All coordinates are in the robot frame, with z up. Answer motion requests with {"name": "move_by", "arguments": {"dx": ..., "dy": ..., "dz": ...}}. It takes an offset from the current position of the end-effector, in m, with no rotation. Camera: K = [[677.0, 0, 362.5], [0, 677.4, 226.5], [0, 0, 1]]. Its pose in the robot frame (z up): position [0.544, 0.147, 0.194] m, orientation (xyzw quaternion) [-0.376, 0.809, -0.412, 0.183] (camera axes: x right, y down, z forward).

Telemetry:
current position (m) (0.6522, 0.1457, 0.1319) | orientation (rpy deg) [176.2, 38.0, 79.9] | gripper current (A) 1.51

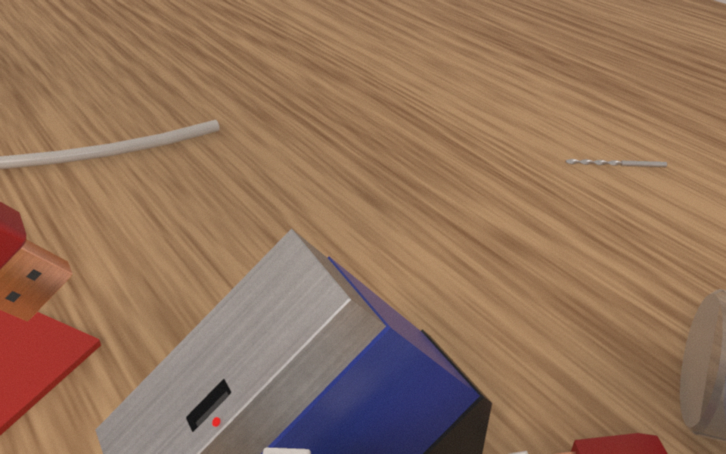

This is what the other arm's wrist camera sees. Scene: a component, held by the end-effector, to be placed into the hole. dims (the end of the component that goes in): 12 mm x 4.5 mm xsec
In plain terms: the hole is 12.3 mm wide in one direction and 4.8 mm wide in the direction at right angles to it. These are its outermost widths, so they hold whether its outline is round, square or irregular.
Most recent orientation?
[176.2, 38.0, 79.9]
